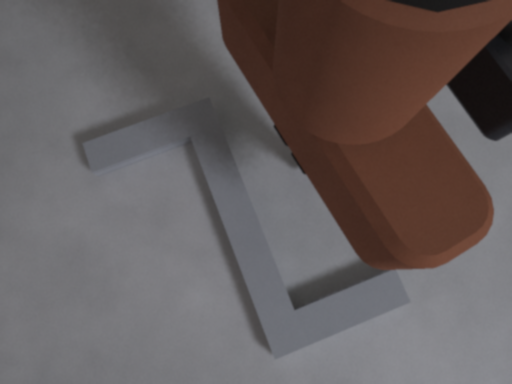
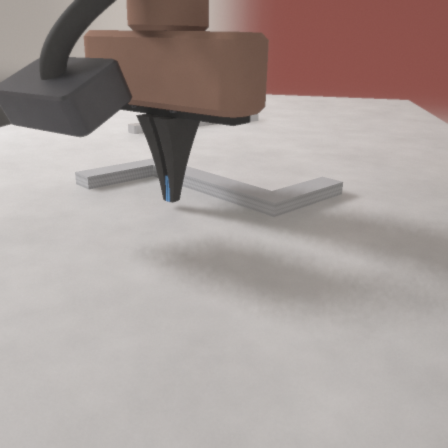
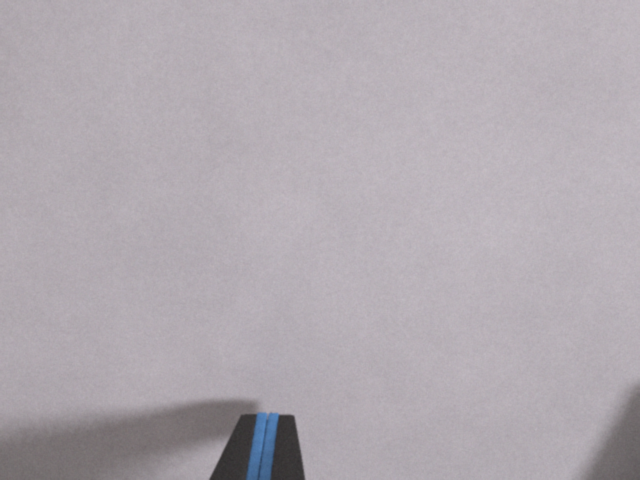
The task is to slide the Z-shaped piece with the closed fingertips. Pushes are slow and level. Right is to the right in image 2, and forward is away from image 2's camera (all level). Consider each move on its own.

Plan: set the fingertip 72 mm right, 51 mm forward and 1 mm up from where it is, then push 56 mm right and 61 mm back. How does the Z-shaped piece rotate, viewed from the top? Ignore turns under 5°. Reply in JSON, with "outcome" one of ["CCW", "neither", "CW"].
{"outcome": "CW"}

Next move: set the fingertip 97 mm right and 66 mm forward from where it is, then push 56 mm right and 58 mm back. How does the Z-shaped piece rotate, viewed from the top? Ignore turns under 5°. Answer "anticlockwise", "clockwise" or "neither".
clockwise

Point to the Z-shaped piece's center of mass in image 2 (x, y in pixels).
(207, 183)

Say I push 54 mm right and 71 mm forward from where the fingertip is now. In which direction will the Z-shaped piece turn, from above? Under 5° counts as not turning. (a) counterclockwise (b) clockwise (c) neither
a

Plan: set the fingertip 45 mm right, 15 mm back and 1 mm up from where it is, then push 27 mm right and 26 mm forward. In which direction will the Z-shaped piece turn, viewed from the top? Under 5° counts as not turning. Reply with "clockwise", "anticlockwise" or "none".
anticlockwise

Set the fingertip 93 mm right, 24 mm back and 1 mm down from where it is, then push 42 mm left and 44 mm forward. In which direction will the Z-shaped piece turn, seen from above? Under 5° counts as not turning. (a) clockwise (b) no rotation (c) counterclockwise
b

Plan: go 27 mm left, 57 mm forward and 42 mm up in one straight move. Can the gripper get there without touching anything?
Yes.

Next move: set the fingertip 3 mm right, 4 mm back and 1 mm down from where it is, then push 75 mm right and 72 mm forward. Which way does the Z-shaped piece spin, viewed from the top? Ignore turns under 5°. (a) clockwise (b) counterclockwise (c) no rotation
b

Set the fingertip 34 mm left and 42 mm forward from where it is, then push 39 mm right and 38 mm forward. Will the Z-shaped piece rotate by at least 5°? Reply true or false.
true

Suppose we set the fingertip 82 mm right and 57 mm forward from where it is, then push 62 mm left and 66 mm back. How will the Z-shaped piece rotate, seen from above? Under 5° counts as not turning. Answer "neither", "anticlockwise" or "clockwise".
clockwise
